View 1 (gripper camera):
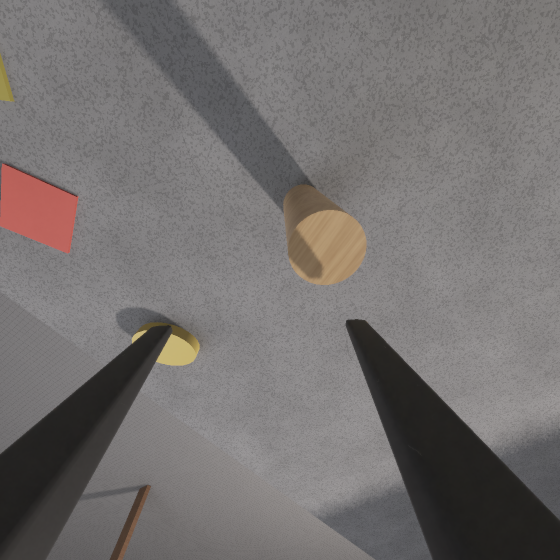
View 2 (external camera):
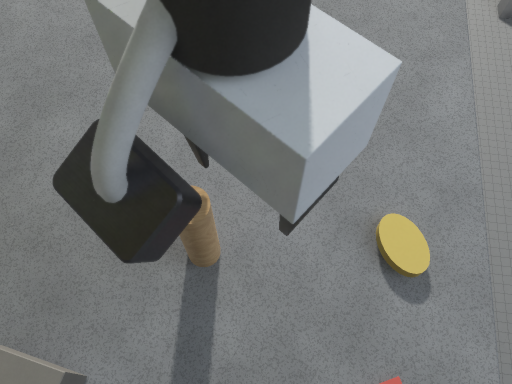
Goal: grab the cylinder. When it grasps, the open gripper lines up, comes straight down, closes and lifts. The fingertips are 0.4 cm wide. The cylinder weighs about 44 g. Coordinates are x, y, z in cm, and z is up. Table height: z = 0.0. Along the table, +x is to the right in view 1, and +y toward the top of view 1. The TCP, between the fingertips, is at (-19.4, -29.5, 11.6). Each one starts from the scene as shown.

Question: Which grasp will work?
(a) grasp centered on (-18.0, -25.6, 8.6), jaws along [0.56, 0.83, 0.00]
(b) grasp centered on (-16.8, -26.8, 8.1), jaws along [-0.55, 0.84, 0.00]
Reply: (b)

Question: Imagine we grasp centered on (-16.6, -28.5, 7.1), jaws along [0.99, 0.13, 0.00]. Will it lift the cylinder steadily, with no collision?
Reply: No

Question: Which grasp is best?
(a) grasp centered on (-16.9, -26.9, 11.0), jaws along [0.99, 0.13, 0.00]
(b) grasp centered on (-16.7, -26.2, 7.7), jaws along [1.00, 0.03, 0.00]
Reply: (b)

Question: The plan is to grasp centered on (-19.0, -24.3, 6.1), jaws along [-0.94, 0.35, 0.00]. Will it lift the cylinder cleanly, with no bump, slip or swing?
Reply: No.

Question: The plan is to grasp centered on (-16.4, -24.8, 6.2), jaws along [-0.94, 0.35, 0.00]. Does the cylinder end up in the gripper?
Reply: No

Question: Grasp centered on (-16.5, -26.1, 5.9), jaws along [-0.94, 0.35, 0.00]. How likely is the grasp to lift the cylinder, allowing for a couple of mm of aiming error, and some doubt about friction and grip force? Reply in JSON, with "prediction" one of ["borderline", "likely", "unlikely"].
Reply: {"prediction": "likely"}

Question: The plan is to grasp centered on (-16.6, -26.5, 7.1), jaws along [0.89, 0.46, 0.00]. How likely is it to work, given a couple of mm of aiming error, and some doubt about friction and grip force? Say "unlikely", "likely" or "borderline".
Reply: likely

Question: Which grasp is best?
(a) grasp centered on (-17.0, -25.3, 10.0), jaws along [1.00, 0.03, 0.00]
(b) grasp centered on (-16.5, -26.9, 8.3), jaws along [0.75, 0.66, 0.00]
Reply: (b)

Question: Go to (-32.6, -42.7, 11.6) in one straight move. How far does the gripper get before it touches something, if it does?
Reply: All the way
